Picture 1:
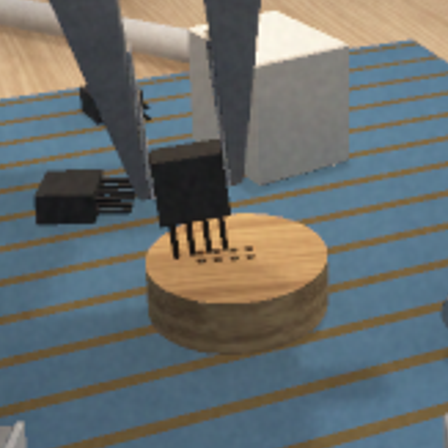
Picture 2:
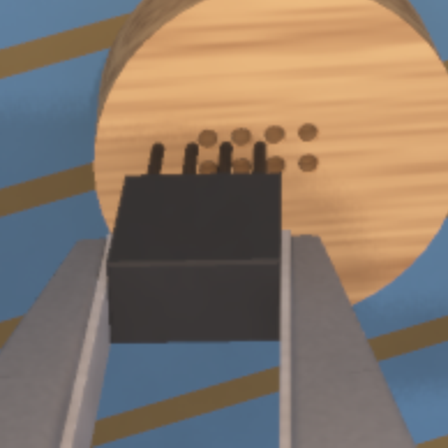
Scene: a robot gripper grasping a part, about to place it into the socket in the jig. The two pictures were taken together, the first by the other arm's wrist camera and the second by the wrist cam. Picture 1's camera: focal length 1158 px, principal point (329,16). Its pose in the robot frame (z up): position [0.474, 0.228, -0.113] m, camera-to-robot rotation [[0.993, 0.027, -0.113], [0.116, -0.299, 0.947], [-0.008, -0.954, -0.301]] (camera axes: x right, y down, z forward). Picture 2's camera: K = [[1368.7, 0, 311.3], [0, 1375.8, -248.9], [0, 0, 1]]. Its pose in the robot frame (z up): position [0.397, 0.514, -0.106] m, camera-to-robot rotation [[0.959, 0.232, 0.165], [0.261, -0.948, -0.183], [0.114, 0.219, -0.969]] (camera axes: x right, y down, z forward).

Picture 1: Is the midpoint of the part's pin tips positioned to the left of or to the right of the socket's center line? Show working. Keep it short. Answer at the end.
Tip at (200,249), socket at (225,254)
Gap along the axis ≈ 1.7 mm
Pushed straight in, it lands at (201,256)
Its miss has a component of 24.1 px to the left
Scale that way ≈ 4.67 px/mm
Offset = 24.1 / 4.67 = 5.2 mm
Answer: left
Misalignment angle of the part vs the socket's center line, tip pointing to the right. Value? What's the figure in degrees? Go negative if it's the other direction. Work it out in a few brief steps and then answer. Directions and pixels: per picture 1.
Tip at (200,249)
20 mm back along its center line: (187,166)
If it were straight, that would be at (196,164)
The difference has a component of 9.4 px to the left
At about 4.81 px/mm, that's 9.4 / 4.81 = 2.0 mm
Its rear end leans asin(2.0 / 20) = 6° that way, so its tip points to the right
Answer: 6
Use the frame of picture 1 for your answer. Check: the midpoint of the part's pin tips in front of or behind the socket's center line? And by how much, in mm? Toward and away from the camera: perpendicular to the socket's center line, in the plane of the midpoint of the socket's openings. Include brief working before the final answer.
Picture 1: tip at (200,249), socket at (225,254)
Picture 2: tip at (209,163), socket at (258,152)
Let g be the gap along the axis, d the offset away from picture 1's camera, and s the offset to the right in picture 1
s ≈ -5.2 mm
In picture 1 it looks 1.4 mm out along the axis: 0.87 g + 0.48 d + 0.01 s = 1.4
In picture 2 it looks 0.2 mm out along the axis: 0.49 g - 0.86 d + 0.14 s = 0.2
Solving: g = 1.7 mm, d = -0.1 mm
Answer: in front, 0.1 mm
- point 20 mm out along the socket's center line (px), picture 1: (221,170)
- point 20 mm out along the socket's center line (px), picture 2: (275,263)
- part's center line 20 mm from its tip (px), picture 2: (197,279)
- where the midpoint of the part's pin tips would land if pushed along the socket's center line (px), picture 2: (208,155)
